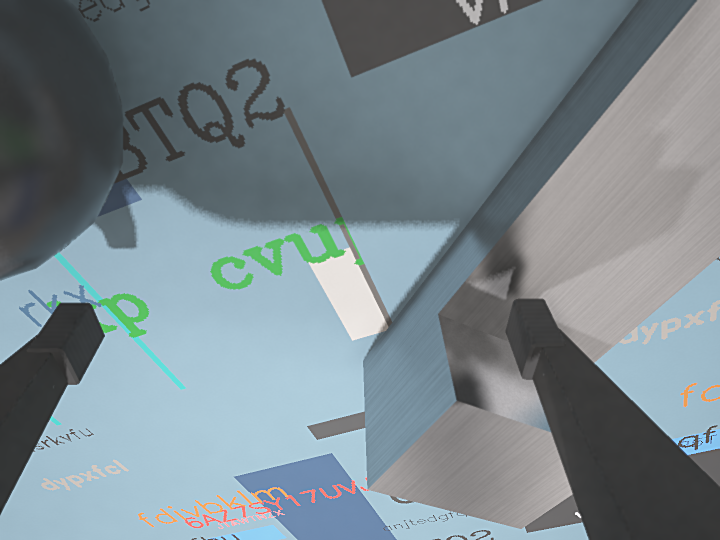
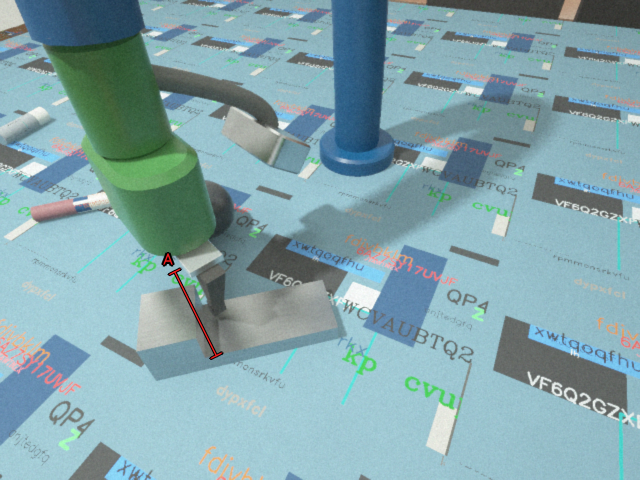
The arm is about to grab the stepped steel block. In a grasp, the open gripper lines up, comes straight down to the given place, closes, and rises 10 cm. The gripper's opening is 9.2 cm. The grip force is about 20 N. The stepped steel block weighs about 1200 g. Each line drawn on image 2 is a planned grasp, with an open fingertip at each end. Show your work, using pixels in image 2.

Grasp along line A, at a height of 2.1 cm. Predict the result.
Open fingertips: (174, 271) and (216, 355)
Way in: clear.
The fingers overlap it by 2.1 cm from their tips.
They meet a corner or a slope.
That's too steep for friction to hold.
Answer: It slips out as the fingers close.
